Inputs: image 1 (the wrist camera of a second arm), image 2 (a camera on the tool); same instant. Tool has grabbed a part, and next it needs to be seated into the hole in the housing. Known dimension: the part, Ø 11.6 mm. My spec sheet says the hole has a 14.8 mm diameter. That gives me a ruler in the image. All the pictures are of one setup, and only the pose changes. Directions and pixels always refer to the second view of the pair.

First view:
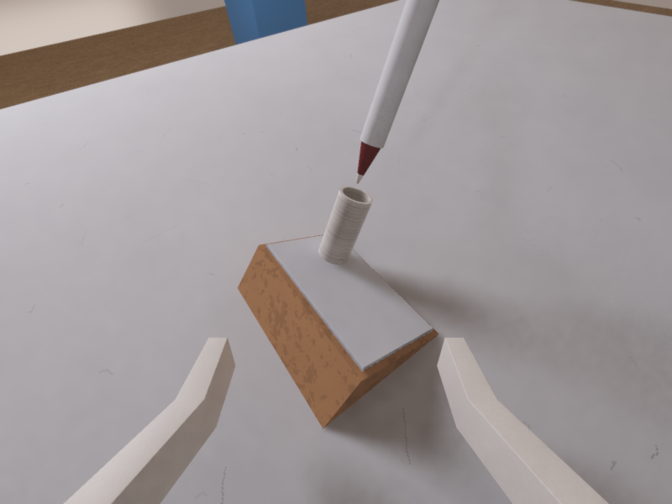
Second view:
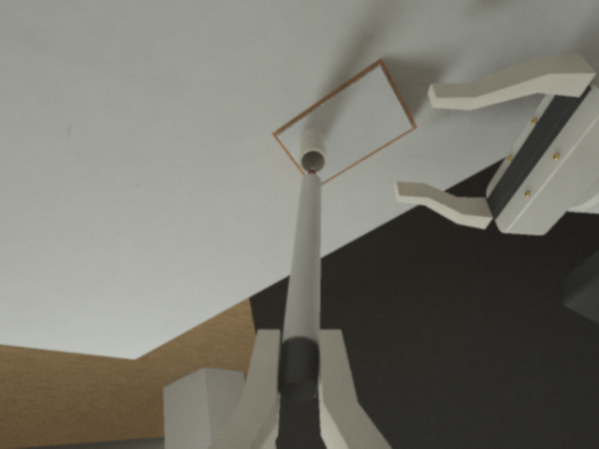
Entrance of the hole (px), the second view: (313, 161)

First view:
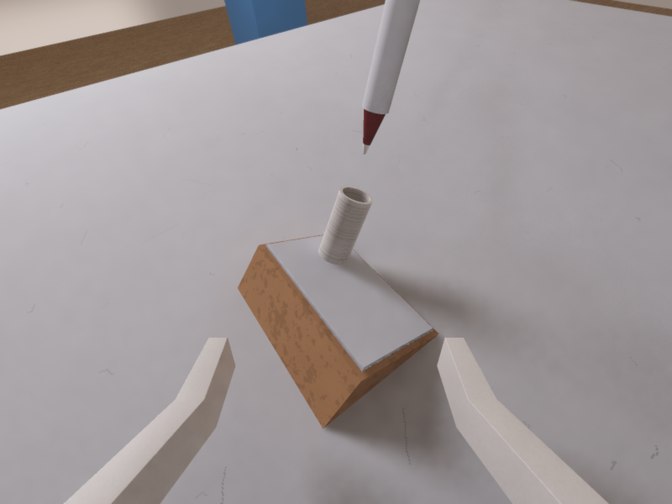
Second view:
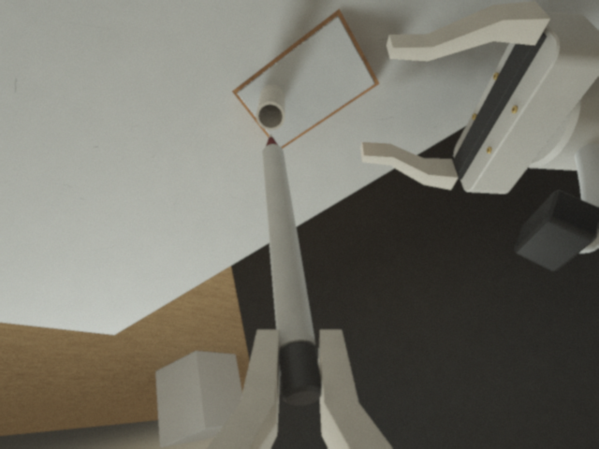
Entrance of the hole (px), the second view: (270, 116)

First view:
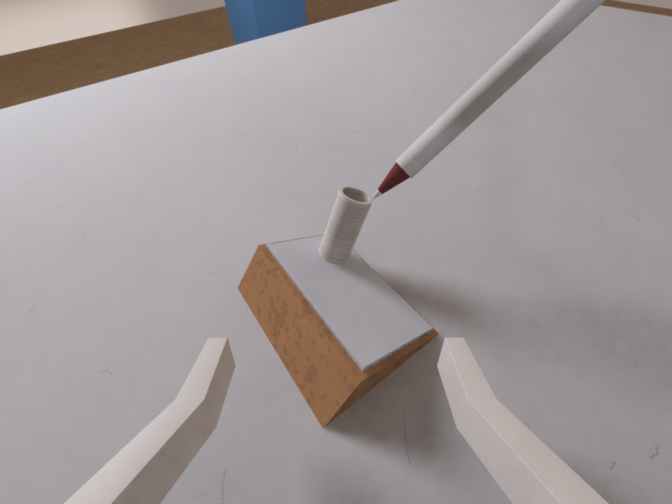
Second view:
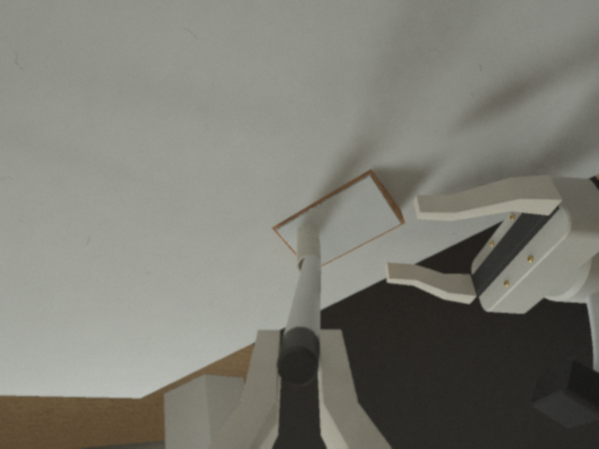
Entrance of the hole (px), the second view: (309, 265)

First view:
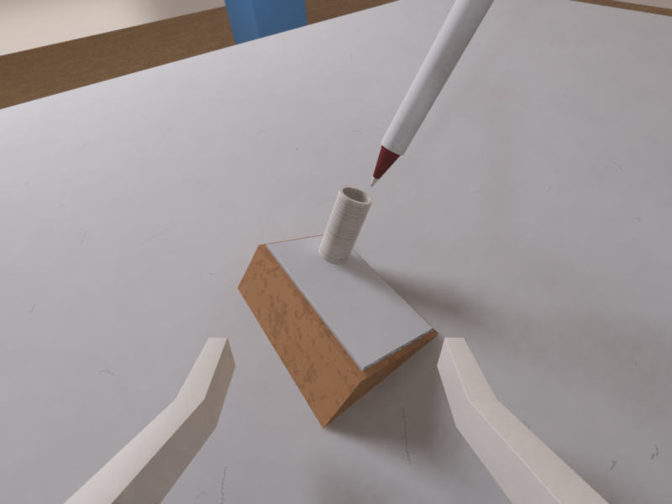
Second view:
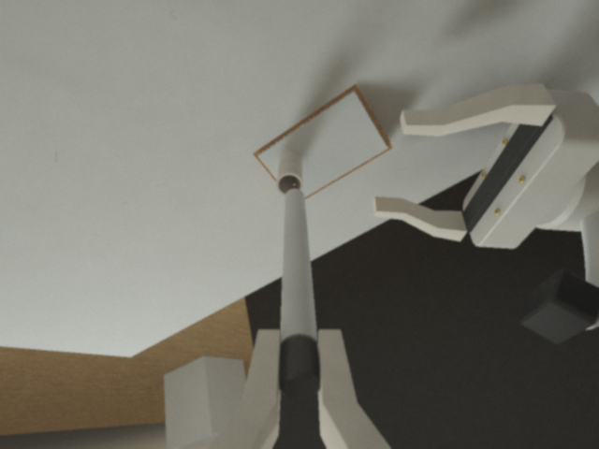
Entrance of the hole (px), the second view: (289, 185)
